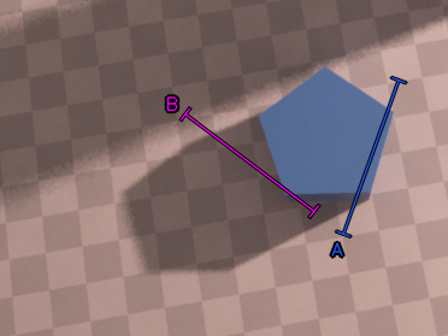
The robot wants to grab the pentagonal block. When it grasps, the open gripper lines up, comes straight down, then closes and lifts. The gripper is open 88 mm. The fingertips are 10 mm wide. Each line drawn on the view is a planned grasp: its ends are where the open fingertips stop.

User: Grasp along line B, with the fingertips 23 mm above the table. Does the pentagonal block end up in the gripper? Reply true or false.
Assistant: false
